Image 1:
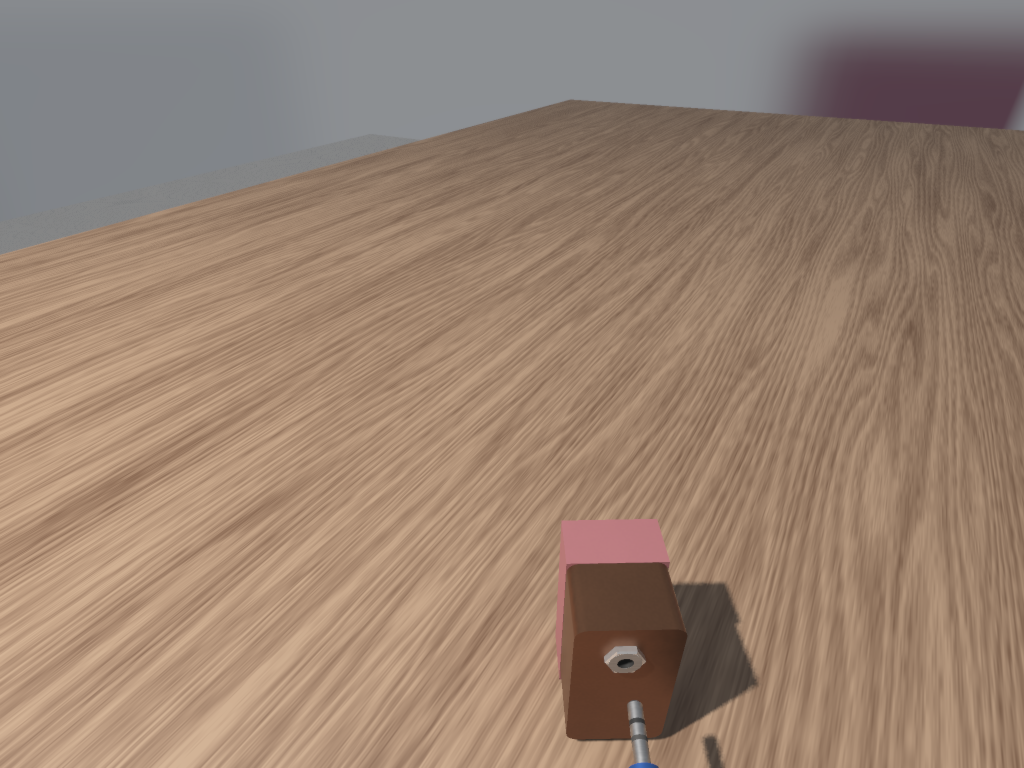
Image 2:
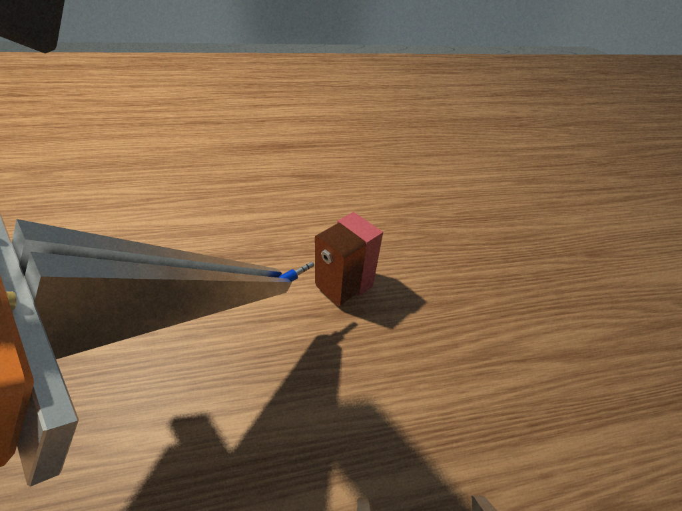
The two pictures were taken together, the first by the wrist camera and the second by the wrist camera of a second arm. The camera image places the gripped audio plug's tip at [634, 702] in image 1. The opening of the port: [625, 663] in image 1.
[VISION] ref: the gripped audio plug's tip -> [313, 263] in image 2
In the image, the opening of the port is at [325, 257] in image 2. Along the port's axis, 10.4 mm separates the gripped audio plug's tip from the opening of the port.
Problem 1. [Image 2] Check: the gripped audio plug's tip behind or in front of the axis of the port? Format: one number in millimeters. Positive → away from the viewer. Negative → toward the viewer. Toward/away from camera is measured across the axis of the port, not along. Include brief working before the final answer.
Image 2: tip at [313, 263], port at [325, 257]
Image 1: tip at [634, 702], port at [625, 663]
Let g be the gap along the axis, d the offset away from image 2's camera, and s the offset downward in image 2
s ≈ -0.9 mm
In image 2 it looks 8.6 mm out along the axis: 0.88 g + 0.47 d = 8.6
In image 1 it looks 0.3 mm across the axis (right is positive): -0.73 d + 0.68 s = 0.3
Solving: g = 10.4 mm, d = -1.2 mm
Answer: -1.2
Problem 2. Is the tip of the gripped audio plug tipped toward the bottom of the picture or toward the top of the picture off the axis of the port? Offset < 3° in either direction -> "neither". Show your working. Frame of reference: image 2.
Tip at [313, 263]
10 mm back along its center line: [300, 270]
If it were straight, that would be at [300, 271]
The difference has a component of 0.7 px toward the top of the picture
At about 1.63 px/mm, that's 0.7 / 1.63 = 0.4 mm
Its rear end leans asin(0.4 / 10) = 2° that way, so its tip points toward the bottom of the picture
Answer: neither
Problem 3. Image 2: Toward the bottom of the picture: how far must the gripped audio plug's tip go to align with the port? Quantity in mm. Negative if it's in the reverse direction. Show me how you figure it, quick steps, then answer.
Tip at [313, 263], port at [325, 257]
Gap along the axis ≈ 10.4 mm
Pushed straight in, it lands at [325, 256]
Its miss has a component of 1.3 px toward the top of the picture
Scale that way ≈ 1.55 px/mm
Offset = 1.3 / 1.55 = 0.8 mm
Answer: +0.8
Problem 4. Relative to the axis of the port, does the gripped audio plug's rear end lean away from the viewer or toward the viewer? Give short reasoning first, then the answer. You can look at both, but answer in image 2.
If it were straight, the gripped audio plug would be seen about 64° from end-on
It's seen about 66° from end-on
Its rear end leans 66 - 64 = 2° away from the viewer, so its tip points toward the viewer
Answer: away
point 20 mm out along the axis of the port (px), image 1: [642, 751]
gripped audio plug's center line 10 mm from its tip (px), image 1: [640, 749]
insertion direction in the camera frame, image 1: [-0.01, -0.55, 0.83]
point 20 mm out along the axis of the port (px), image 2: [301, 272]
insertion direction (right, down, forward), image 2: [0.73, -0.46, 0.51]
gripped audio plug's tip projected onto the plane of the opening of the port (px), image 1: [626, 660]
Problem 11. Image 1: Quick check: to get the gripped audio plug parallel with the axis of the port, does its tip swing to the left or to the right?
left
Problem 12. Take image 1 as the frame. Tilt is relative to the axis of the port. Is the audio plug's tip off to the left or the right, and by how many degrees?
The right, 3°
